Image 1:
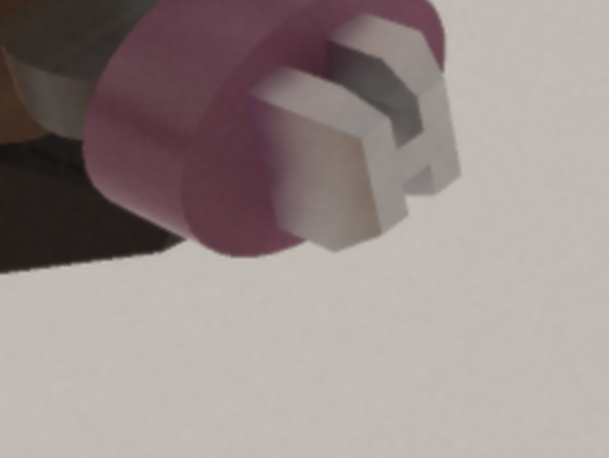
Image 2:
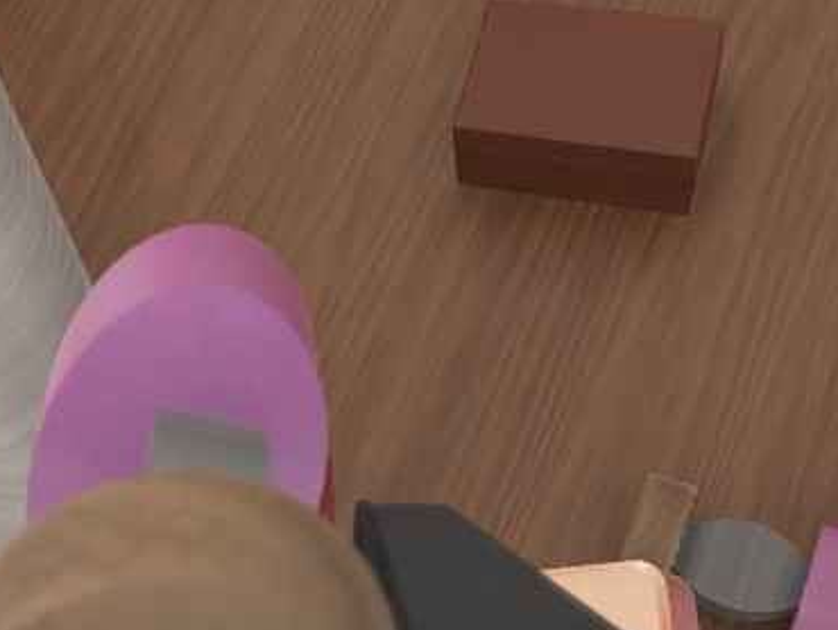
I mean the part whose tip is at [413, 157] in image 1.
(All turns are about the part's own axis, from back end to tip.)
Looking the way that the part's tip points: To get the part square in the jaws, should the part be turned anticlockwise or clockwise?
Anticlockwise
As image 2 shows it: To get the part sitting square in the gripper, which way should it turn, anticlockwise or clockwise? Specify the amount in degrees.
14.2° anticlockwise
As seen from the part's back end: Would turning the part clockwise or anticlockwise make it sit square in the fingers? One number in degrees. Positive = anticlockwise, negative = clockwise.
+14.2
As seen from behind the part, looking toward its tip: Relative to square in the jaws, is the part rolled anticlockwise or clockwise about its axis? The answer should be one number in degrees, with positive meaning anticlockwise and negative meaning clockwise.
-14.2
